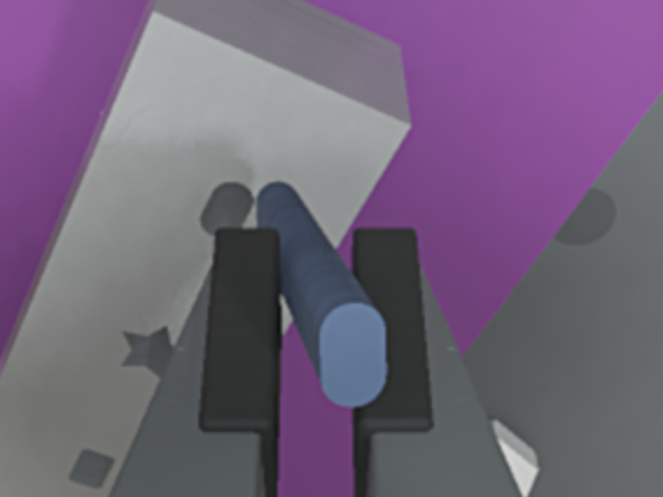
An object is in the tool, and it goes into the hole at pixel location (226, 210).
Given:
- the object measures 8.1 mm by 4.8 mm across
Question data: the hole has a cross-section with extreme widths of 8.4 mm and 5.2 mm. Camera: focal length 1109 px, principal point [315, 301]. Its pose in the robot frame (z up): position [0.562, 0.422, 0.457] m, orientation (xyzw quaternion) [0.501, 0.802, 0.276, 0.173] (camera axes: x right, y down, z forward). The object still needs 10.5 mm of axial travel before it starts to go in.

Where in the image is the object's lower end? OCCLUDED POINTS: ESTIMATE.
[278, 217]
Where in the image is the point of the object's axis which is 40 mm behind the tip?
[346, 343]
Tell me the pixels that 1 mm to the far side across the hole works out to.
7.0
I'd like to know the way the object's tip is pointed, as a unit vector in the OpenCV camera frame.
[-0.16, -0.31, 0.94]
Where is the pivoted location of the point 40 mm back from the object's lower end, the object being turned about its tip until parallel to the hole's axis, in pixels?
[264, 494]
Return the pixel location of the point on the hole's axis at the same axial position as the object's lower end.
[220, 262]
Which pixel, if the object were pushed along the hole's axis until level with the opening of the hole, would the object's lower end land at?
[280, 167]
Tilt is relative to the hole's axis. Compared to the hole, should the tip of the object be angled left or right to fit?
Right.
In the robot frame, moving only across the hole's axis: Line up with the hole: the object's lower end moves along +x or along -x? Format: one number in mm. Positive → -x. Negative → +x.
-8
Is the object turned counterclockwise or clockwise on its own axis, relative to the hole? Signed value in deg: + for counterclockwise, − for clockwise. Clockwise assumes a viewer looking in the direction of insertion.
26.0
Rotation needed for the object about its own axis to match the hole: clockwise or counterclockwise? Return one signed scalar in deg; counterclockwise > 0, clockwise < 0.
-26.0
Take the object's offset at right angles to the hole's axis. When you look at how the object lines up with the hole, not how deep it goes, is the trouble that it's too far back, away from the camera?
No
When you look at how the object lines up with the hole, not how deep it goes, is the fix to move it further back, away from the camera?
Yes
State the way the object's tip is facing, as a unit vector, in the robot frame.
[0.37, 0.00, -0.93]
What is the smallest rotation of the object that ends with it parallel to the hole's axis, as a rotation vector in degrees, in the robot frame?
[0, 22, 0]
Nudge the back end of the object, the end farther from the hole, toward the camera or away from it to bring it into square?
Away from it
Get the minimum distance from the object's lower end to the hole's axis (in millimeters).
9 mm
